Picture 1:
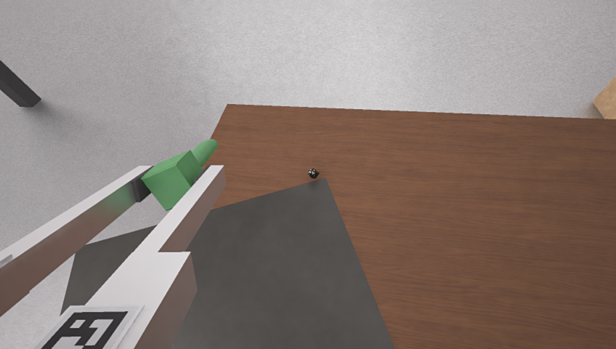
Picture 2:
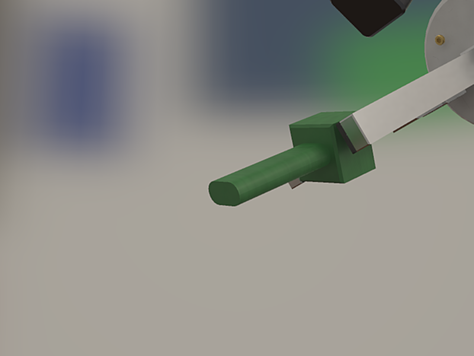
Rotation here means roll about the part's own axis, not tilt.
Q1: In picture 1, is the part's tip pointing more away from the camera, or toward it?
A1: away
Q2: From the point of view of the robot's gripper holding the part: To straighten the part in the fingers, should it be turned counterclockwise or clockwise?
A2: clockwise
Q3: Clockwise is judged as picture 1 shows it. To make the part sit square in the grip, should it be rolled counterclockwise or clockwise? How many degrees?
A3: 23° clockwise
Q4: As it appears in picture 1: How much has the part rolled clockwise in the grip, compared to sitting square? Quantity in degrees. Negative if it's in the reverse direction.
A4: -23
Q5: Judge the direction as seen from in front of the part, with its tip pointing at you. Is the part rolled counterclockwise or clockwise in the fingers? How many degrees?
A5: 23° clockwise
